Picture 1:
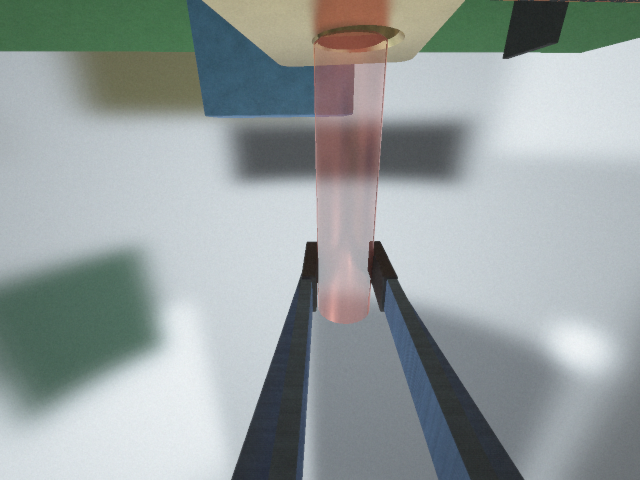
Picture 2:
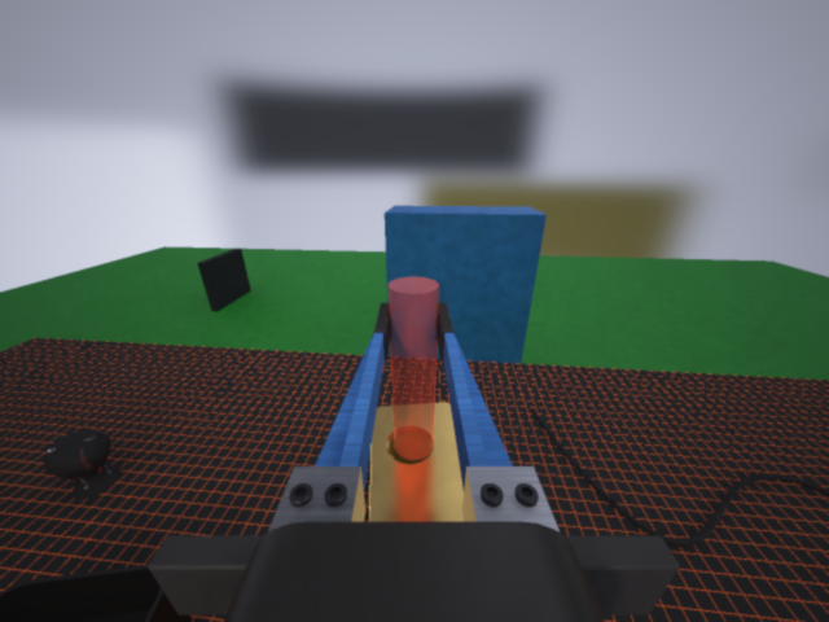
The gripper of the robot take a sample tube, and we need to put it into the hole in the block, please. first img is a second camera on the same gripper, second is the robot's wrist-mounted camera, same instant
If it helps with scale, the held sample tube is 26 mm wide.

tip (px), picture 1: (350, 40)
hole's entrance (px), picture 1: (357, 41)
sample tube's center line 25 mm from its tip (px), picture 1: (348, 118)
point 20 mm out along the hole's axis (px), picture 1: (355, 103)
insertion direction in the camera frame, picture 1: [-0.01, -0.93, -0.37]
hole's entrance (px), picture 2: (410, 443)
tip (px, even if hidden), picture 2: (413, 444)
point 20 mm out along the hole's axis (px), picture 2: (409, 421)
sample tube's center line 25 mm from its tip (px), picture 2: (413, 416)
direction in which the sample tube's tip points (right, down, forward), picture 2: [0.00, 0.91, 0.43]
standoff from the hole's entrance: 0.2 mm
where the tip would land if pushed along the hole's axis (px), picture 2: (413, 445)
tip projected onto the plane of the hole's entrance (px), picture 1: (350, 40)
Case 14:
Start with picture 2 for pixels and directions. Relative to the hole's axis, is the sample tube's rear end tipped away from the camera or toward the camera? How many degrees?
0.0°
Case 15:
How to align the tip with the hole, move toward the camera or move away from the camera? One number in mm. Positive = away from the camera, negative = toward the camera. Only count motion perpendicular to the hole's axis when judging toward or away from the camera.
1.2
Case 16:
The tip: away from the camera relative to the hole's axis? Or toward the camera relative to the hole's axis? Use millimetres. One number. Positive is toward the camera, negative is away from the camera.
1.2
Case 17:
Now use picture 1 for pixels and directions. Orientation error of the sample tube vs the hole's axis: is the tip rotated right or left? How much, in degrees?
0.0°
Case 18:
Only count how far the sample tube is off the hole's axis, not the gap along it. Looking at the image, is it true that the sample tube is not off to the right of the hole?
Yes
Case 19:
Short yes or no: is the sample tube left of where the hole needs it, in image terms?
Yes
